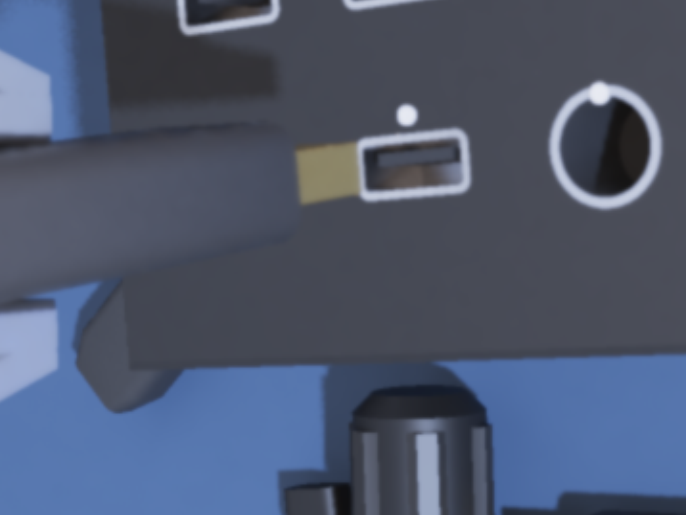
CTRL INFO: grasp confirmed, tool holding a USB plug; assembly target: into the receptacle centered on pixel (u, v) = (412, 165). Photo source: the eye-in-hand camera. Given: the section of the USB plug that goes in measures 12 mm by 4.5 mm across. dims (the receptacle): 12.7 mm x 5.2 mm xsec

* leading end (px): (306, 169)
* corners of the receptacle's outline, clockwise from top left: (361, 146), (460, 136), (464, 184), (365, 193)
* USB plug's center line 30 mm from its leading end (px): (71, 208)
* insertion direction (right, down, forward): [0.54, -0.06, 0.84]
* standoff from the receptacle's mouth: 35 mm
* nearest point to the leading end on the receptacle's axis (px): (211, 171)
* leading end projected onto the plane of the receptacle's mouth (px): (499, 163)
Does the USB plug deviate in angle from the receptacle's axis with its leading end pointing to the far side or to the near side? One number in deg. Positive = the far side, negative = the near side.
-1
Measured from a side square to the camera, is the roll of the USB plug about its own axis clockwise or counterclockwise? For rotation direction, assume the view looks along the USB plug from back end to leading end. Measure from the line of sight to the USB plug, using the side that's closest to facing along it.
clockwise
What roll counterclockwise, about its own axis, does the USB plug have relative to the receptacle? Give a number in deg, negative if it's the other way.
-3
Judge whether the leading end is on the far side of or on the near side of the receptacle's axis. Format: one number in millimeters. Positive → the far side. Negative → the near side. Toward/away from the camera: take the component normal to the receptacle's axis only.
-11
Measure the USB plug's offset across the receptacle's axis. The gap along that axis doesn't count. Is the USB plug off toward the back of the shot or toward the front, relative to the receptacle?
Toward the front
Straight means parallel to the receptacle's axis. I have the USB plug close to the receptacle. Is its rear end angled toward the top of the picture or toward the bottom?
Bottom
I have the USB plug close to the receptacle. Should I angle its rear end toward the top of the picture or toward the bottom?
Top
